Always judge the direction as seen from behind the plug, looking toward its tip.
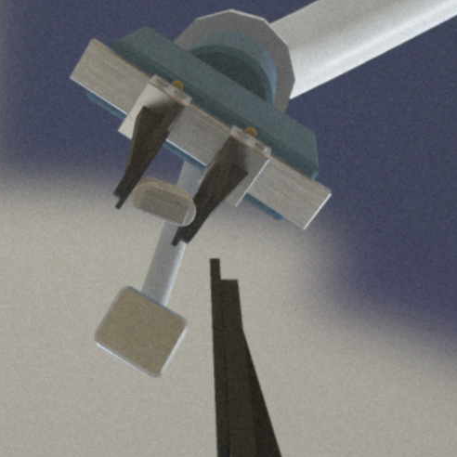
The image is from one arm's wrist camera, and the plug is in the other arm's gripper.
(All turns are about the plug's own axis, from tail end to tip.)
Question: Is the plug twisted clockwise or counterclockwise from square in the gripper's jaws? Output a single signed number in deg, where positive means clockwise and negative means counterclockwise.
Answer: 12.7
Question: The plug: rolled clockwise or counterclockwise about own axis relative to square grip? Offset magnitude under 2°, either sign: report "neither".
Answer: clockwise
